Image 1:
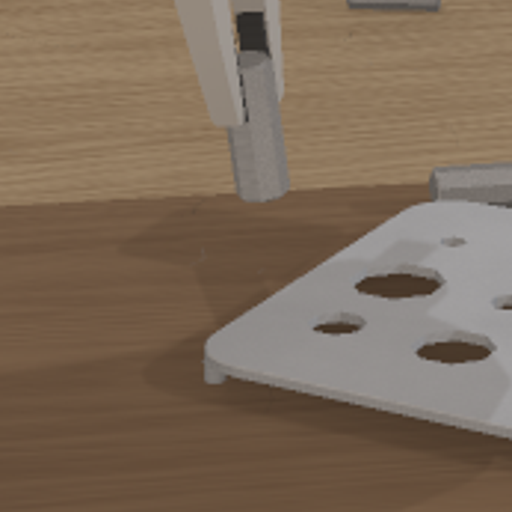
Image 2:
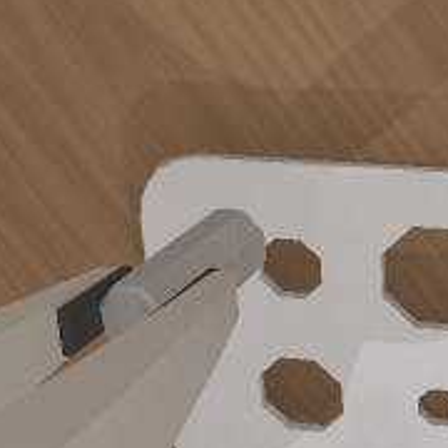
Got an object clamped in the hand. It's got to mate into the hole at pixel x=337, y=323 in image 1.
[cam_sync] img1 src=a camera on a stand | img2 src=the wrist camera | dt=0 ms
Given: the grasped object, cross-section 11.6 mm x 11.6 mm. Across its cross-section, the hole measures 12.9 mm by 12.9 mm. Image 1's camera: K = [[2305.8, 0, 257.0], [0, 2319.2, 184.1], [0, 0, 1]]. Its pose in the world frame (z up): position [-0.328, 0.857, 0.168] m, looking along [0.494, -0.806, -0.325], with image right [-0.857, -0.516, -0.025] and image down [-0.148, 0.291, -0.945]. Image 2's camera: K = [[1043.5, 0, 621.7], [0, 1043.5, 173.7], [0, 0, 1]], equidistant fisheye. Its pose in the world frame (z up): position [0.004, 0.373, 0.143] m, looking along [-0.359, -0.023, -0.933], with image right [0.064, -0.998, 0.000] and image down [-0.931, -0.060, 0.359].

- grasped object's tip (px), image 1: [263, 192]
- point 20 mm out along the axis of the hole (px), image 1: [336, 240]
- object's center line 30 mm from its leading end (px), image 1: [246, 71]
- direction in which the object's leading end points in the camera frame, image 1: [0.13, 0.90, 0.41]
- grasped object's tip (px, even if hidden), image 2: [236, 241]
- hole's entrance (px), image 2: [289, 268]
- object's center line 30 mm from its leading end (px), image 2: [141, 318]
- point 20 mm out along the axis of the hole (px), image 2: [258, 317]
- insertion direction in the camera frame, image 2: [0.00, -0.36, 0.93]
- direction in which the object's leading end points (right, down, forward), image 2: [0.13, -0.31, 0.94]
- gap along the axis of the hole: 28.3 mm
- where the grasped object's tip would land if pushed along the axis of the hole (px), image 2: [285, 178]
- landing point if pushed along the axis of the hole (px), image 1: [266, 308]
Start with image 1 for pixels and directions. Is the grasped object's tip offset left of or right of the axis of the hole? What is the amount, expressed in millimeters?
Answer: left, 16.2 mm
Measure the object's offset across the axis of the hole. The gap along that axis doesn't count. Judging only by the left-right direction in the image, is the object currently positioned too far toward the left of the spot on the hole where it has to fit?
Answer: Yes
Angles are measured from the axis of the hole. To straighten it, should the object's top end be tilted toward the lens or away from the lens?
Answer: Away from the lens, 6 degrees.
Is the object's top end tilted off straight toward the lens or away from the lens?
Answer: Toward the lens, 6 degrees.
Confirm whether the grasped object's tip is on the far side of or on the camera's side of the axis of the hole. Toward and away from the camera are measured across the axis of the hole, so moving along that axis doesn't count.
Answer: far side
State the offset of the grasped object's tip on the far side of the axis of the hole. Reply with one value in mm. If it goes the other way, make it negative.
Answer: 9.9
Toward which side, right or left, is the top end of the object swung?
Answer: left
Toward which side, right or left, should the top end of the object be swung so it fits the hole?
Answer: right
